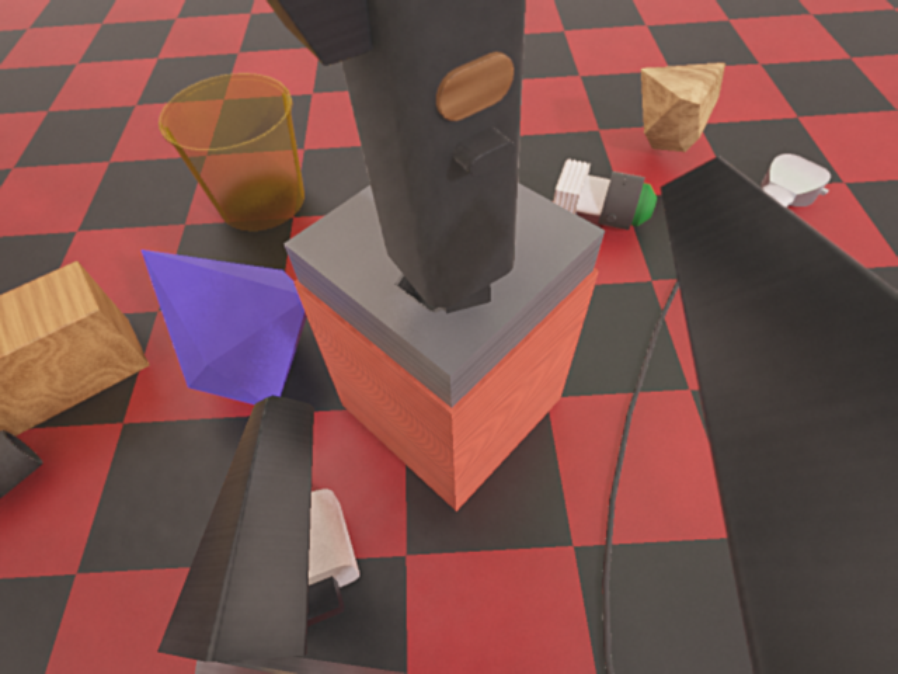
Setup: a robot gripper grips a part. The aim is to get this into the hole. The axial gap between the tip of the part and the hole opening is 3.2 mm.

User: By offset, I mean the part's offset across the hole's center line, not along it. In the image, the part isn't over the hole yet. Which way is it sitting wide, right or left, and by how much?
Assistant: Right, 5 mm
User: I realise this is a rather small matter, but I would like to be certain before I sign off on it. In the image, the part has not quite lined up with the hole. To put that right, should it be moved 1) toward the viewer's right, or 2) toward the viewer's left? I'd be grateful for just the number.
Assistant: 2
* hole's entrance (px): (431,282)
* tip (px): (452,290)
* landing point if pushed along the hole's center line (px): (452,298)
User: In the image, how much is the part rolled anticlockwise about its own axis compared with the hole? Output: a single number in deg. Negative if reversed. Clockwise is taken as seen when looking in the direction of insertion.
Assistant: -14
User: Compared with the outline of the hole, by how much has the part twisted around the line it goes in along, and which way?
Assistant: Clockwise, 14°.
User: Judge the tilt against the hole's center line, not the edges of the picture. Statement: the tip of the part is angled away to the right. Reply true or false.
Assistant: true
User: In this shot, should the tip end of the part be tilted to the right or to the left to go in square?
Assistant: It should be tilted to the left.
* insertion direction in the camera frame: [0.04, 0.56, 0.83]
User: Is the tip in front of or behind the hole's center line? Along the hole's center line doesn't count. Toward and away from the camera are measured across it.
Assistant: in front
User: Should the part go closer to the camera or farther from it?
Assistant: Farther
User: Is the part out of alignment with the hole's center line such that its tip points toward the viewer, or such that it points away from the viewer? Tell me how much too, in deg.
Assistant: 0°
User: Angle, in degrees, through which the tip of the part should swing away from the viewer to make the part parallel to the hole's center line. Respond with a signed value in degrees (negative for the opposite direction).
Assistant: 0
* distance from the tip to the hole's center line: 8 mm
